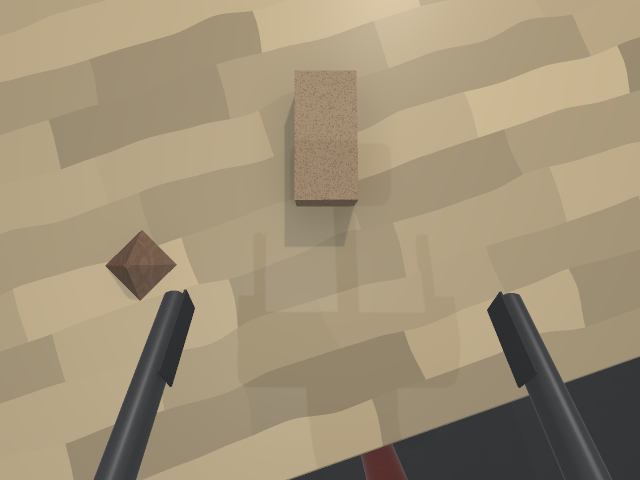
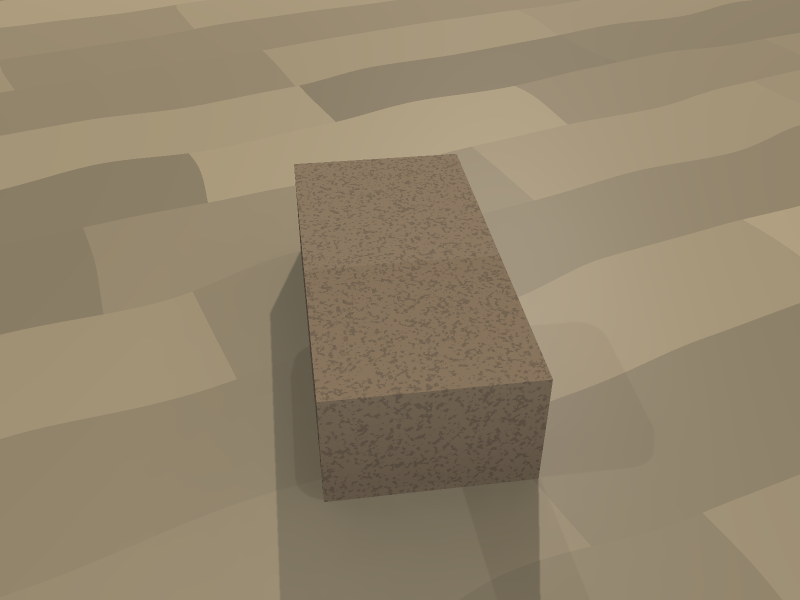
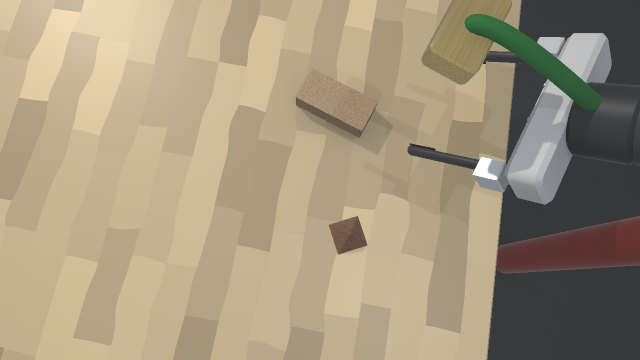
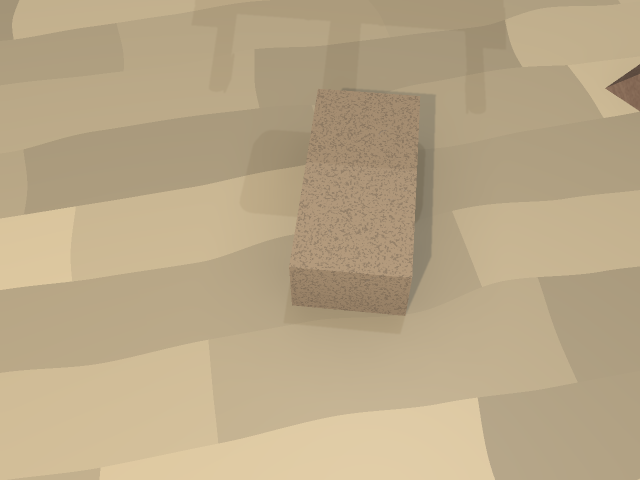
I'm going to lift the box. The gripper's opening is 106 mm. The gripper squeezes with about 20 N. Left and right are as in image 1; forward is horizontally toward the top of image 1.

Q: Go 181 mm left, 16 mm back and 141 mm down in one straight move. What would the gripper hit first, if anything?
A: The table
